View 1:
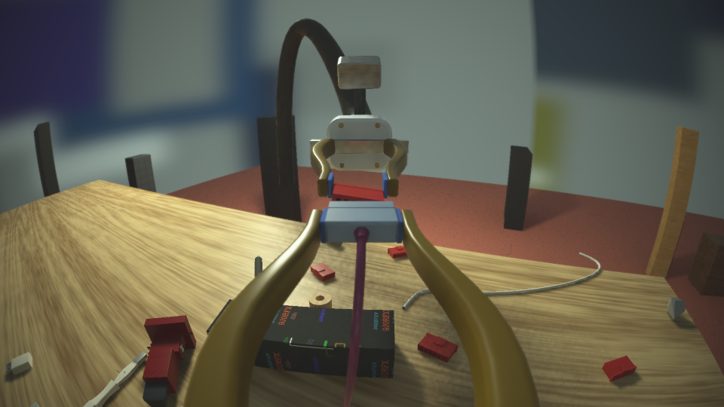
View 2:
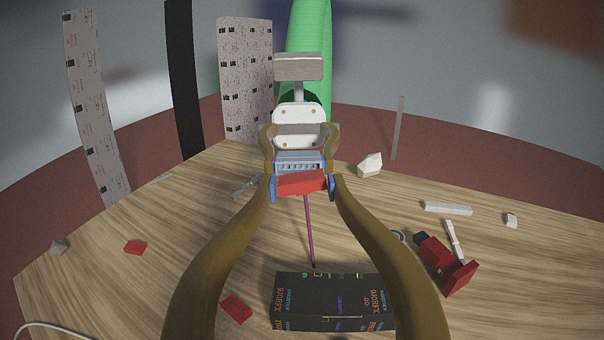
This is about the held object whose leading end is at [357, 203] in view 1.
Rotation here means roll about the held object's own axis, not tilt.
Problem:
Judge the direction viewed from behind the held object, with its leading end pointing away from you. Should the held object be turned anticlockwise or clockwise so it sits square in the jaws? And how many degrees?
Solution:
Clockwise, 9°
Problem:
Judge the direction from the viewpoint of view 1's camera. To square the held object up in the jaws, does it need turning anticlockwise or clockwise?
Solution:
Anticlockwise
